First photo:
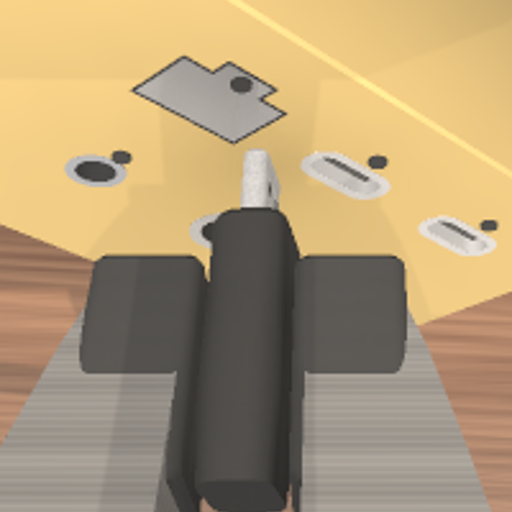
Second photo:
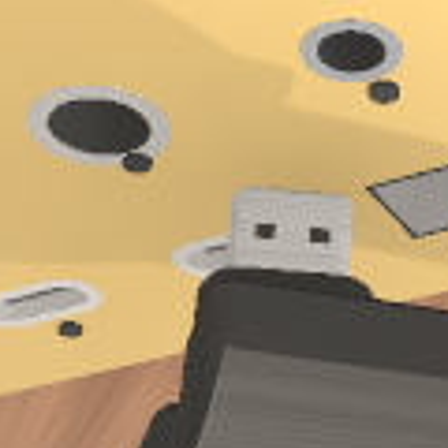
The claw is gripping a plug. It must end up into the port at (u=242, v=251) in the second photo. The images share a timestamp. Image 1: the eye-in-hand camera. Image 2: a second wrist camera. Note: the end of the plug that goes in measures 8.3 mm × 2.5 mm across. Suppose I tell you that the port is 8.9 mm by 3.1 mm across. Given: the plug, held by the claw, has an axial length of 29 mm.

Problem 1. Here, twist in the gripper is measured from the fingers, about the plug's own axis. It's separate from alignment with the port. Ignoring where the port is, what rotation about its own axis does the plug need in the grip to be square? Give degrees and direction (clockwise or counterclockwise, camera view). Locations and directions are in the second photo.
8° clockwise
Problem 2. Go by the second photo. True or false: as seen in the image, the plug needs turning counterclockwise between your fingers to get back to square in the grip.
False
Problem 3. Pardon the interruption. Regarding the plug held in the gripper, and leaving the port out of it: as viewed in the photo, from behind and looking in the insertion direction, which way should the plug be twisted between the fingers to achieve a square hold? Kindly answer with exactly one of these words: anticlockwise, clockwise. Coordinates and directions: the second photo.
clockwise
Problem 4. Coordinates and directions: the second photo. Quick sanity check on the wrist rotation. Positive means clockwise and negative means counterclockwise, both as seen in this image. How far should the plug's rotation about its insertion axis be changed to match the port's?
-36°
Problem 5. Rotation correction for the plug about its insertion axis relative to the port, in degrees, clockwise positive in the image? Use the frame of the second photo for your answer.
-36
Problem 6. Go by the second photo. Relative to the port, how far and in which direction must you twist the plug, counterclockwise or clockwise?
Twist it 36° counterclockwise.
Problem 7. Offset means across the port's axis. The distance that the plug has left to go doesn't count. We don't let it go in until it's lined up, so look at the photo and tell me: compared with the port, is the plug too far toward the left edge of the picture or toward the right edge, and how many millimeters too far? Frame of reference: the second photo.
Toward the right edge, 3.3 mm
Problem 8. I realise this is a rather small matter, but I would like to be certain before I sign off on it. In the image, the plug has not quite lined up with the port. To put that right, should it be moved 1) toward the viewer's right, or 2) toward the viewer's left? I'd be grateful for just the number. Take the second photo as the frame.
2
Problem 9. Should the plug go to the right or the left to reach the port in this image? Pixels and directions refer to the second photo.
The left
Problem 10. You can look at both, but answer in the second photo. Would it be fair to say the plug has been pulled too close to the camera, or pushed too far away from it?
pulled
